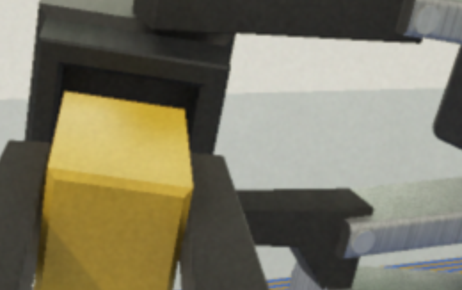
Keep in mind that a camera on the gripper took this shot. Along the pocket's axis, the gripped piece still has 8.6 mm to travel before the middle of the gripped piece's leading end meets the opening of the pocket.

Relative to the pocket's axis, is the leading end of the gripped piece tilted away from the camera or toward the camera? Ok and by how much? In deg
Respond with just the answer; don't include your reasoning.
0°

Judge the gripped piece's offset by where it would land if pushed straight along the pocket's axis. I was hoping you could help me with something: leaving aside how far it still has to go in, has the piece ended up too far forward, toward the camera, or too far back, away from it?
forward

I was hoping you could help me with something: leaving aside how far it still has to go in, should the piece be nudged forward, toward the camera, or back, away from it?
back

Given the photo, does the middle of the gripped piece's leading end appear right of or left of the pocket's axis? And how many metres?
Left, 0.001 m

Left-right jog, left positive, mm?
-1 mm

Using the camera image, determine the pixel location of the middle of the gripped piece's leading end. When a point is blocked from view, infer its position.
(116, 154)

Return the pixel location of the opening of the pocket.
(122, 143)

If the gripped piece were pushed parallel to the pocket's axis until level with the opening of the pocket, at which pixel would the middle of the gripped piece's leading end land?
(118, 132)
